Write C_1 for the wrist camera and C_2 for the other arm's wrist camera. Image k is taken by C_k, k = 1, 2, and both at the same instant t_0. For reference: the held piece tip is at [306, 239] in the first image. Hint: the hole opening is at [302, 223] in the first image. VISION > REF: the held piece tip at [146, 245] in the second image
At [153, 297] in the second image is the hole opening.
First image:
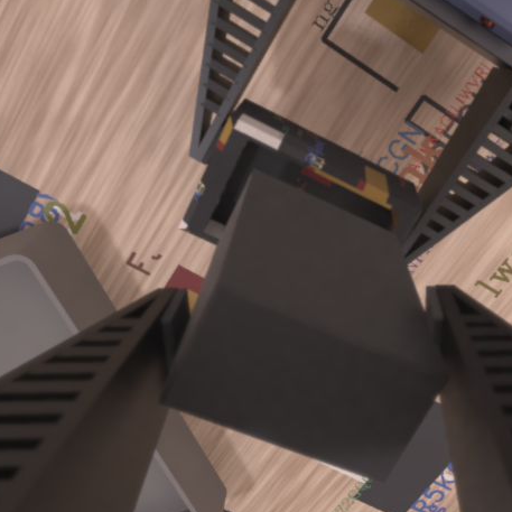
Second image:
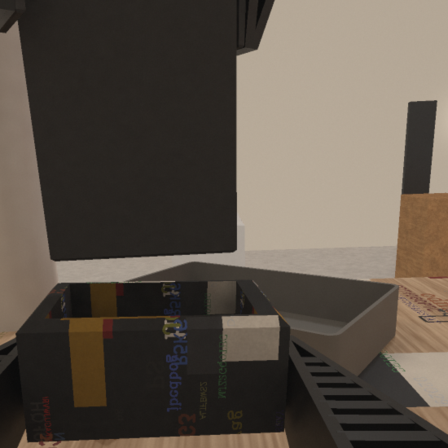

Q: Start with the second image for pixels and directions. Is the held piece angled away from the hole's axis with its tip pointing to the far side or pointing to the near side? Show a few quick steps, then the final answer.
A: Tip at [146, 245]
50 mm back along its center line: [132, 35]
If it were straight, that would be at [140, 38]
The difference has a component of 3.2 px to the near side
At about 1.08 px/mm, that's 3.2 / 1.08 = 3.0 mm
Its back end leans asin(3.0 / 50) = 3° that way, so its tip points to the far side
So: Far side

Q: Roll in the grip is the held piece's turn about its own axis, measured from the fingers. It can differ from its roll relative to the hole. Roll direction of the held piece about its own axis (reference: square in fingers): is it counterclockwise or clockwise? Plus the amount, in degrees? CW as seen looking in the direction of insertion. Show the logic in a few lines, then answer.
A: Across its tip, its midline runs from [64, 249] to [226, 241]
Square in the fingers, that would run from [66, 258] to [212, 234]
So it's rolled about 27° clockwise
So: Clockwise, 27°

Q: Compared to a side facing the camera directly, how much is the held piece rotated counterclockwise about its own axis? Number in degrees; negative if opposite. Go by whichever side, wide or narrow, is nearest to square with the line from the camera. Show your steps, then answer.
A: Across its tip, its midline runs from [64, 249] to [226, 241]
Square to the camera, that would run from [63, 250] to [225, 240]
So it's rolled about 2° clockwise
So: -2

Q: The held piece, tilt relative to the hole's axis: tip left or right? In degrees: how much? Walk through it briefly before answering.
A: Tip at [146, 245]
50 mm back along its center line: [132, 35]
If it were straight, that would be at [140, 38]
The difference has a component of 8.3 px left
At about 4.26 px/mm, that's 8.3 / 4.26 = 1.9 mm
Its back end leans asin(1.9 / 50) = 2° that way, so its tip points right
So: Right, 2°

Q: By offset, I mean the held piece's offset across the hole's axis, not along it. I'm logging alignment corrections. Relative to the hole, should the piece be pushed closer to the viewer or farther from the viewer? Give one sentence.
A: It should be pushed farther from the viewer.

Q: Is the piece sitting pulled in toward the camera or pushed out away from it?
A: Pulled in toward the camera, 1.7 mm.

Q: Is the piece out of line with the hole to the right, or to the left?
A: left

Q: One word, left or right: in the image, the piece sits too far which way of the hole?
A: left
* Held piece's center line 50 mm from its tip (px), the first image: [306, 320]
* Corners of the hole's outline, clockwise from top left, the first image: [247, 139], [401, 214], [352, 299], [203, 231]
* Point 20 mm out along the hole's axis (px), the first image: [297, 248]
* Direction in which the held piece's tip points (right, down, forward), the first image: [-0.10, -0.32, 0.94]
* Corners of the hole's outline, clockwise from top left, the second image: [69, 283], [236, 281], [257, 314], [44, 318]
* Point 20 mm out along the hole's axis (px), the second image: [152, 226]
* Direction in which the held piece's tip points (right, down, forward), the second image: [0.03, 0.94, 0.33]
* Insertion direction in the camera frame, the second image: [0.00, 0.96, 0.27]
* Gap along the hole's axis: 15.1 mm
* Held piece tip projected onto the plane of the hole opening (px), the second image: [147, 299]
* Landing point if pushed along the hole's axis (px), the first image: [309, 221]

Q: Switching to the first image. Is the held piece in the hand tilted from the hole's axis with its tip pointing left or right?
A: Left

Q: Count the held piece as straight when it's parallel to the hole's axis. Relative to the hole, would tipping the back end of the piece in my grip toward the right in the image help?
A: No
